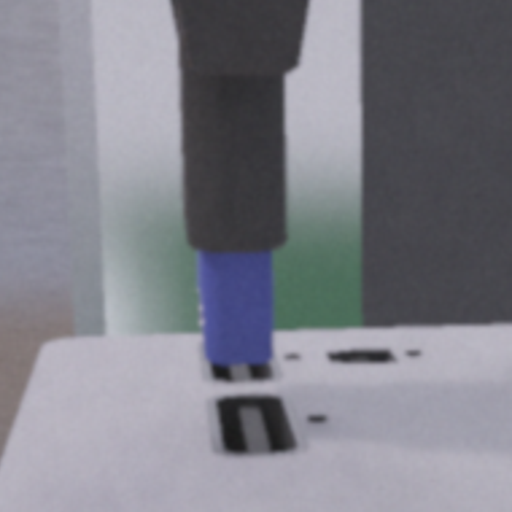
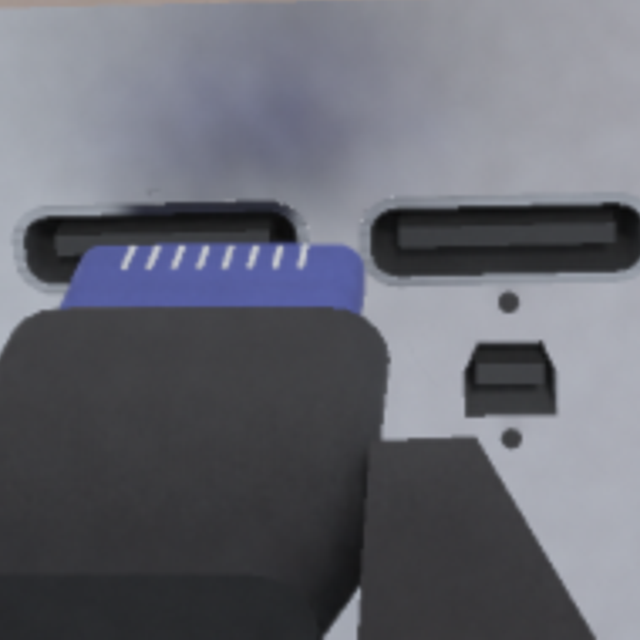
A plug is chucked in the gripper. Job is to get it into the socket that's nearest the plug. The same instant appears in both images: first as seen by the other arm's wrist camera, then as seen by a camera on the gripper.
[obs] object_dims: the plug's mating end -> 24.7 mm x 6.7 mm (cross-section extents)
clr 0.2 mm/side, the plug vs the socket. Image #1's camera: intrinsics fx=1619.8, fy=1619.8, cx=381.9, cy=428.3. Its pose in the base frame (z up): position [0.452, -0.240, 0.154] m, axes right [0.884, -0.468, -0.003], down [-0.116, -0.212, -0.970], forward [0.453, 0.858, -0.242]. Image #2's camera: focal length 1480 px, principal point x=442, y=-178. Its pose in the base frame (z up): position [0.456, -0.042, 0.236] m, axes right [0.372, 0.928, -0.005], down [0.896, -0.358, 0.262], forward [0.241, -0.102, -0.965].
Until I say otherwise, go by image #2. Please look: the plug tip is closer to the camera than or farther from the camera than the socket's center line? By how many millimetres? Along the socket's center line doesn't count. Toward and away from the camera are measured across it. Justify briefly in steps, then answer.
Image #2: tip at x=223, y=277, socket at x=161, y=247
Image #1: tip at x=234, y=337, socket at x=254, y=422
Let g be the gap along the axis, d the offset away from image #2's camera, and s the offset to the right in image #2
s ≈ 6.0 mm
In image #2 it looks 0.8 mm out along the axis: 0.54 g + 0.84 d - 0.03 s = 0.8
In image #1 it looks 8.8 mm out along the axis: 0.97 g - 0.07 d + 0.23 s = 8.8
Solving: g = 7.4 mm, d = -3.6 mm
Answer: 3.6 mm closer

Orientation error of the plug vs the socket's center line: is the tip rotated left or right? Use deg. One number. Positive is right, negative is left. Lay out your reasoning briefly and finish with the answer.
Tip at x=223, y=277
30 mm back along its center line: x=143, y=529
If it were straight, that would be at x=156, y=528
The difference has a component of 12.2 px left
At about 14.98 px/mm, that's 12.2 / 14.98 = 0.8 mm
Its tail end leans asin(0.8 / 30) = 2° that way, so its tip points right
Answer: 2

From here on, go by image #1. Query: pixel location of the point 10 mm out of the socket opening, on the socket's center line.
x=252, y=324

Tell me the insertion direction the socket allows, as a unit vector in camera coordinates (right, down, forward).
[0.00, 0.97, 0.24]

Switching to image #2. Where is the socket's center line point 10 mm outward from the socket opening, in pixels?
x=139, y=311

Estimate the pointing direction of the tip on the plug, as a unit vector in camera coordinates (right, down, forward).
[0.03, -0.26, 0.96]

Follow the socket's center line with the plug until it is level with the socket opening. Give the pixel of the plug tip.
x=235, y=232

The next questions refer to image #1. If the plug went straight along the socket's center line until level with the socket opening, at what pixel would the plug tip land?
x=236, y=407
